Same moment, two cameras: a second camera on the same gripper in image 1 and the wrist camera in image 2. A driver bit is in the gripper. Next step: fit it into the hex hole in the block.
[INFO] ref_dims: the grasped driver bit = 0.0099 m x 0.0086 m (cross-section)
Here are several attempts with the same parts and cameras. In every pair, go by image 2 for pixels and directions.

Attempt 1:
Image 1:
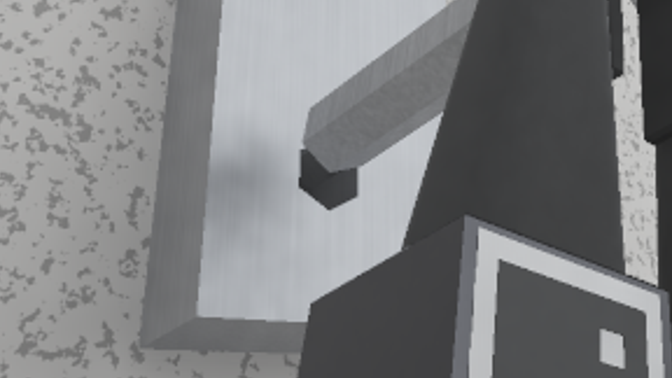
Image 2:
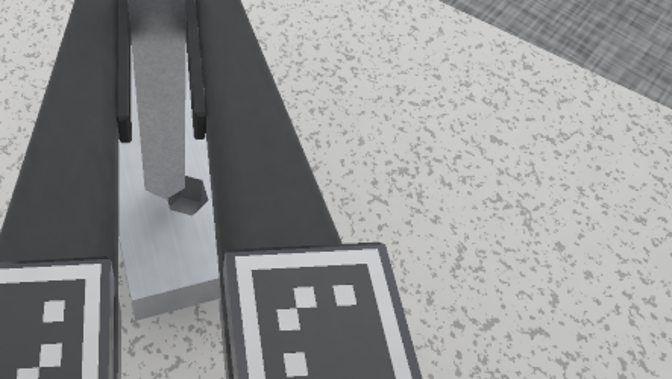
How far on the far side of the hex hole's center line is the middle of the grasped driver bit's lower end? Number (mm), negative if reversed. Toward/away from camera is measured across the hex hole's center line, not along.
-0.5
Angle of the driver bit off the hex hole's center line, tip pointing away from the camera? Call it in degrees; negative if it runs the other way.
-2
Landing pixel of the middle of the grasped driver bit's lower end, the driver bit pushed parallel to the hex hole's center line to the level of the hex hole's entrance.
(165, 196)
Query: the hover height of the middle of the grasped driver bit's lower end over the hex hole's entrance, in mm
8.4 mm

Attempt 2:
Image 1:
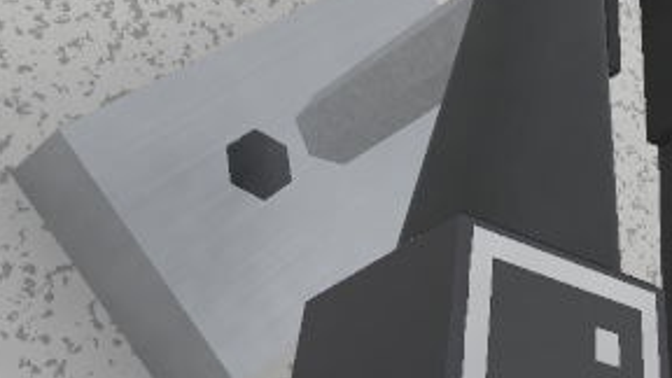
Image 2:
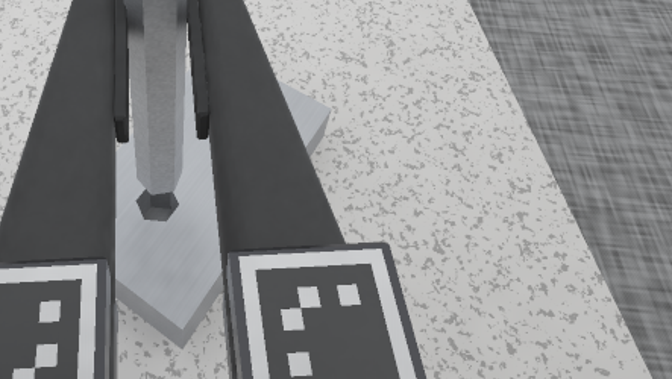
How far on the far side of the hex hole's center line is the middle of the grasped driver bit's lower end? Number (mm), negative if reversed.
-1.5
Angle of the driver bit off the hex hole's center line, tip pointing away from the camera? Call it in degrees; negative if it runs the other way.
+1
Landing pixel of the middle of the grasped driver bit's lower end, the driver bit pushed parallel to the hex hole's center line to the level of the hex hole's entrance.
(161, 208)
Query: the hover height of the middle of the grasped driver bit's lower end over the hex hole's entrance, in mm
15.4 mm

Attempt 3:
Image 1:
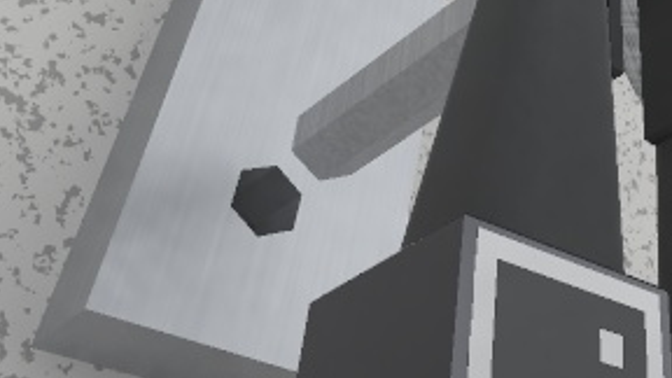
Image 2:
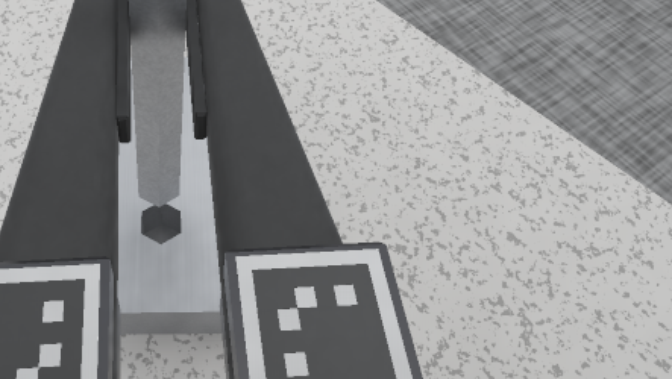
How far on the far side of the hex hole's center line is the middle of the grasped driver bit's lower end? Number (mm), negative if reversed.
+2.2
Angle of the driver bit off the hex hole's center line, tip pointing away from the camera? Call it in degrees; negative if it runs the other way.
-2
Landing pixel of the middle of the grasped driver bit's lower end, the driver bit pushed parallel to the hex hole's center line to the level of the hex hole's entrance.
(160, 213)
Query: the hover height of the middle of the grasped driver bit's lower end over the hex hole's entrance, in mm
12.3 mm

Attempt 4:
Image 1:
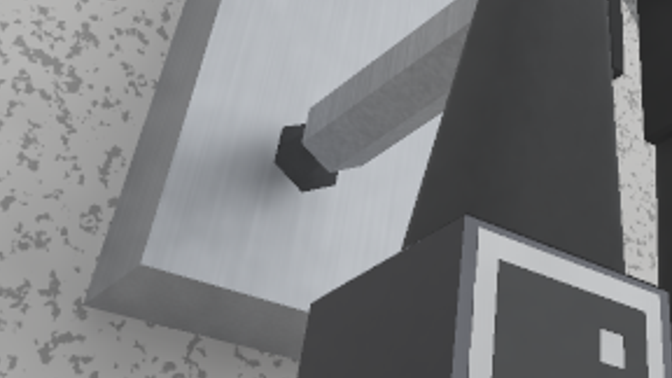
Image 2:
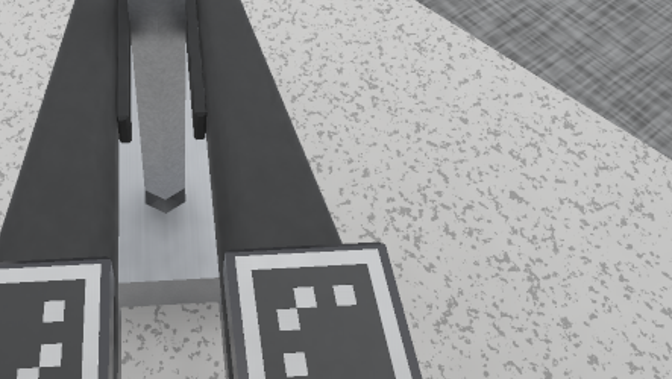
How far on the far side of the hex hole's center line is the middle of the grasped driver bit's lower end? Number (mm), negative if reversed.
0.0
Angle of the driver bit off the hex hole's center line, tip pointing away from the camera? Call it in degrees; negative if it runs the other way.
0
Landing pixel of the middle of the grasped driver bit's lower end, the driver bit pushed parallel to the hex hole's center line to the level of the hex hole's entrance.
(165, 191)
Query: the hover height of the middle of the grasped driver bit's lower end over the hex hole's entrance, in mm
5.5 mm
